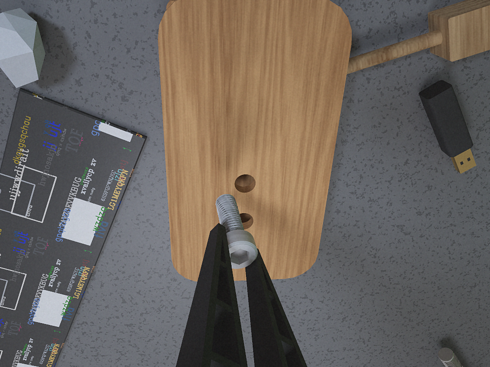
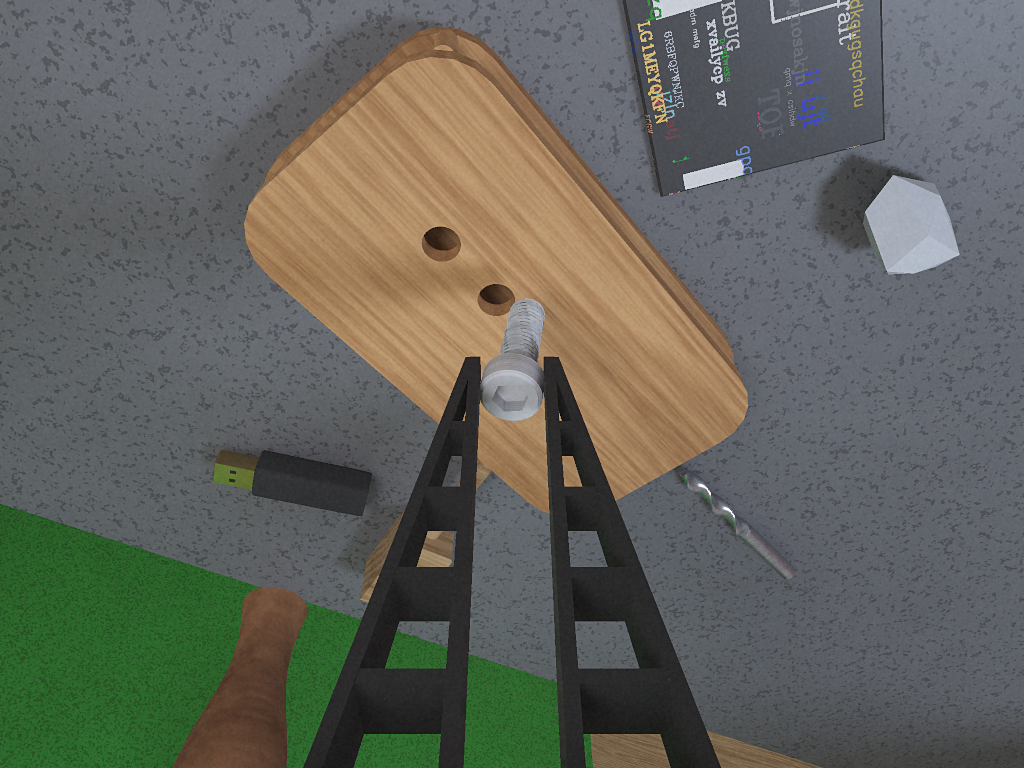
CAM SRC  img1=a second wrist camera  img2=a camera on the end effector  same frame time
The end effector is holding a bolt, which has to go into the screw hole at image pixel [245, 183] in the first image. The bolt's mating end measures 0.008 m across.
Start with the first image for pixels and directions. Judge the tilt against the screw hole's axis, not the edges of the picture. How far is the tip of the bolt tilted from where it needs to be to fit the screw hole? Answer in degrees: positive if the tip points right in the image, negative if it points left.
-5°

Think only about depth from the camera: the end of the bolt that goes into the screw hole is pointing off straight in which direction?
Toward the camera

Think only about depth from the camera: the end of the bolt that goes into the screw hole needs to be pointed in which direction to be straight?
Away from the camera

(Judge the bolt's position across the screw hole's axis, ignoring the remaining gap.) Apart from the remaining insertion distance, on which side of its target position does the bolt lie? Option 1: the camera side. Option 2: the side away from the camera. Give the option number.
1

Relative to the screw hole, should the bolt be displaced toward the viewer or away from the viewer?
Away from the viewer

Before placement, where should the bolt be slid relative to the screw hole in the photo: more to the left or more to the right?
It should be slid more to the right.

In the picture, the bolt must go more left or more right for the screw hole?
More right
